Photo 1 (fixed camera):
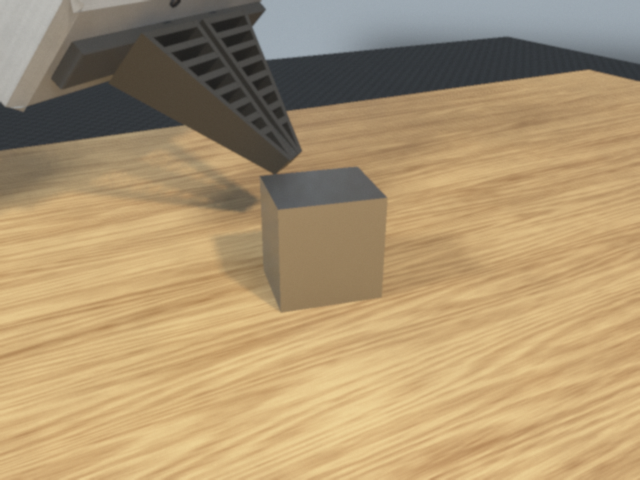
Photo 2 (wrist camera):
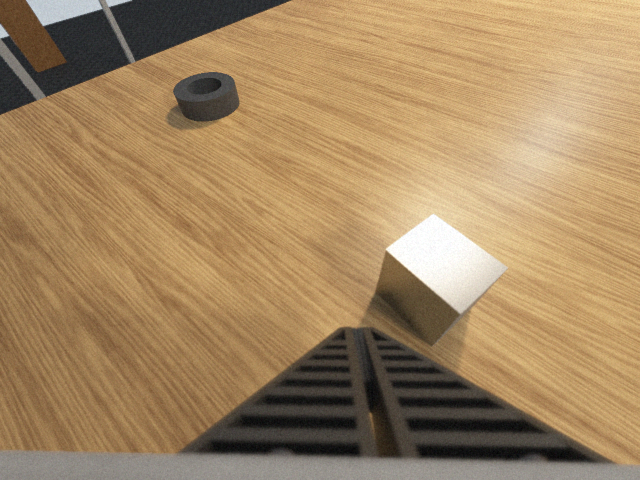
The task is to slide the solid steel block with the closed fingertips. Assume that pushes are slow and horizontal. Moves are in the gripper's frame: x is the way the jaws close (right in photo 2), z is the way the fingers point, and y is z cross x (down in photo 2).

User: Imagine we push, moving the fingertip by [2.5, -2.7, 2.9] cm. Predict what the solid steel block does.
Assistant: It slides, and turns clockwise by about 20° (seen from above).
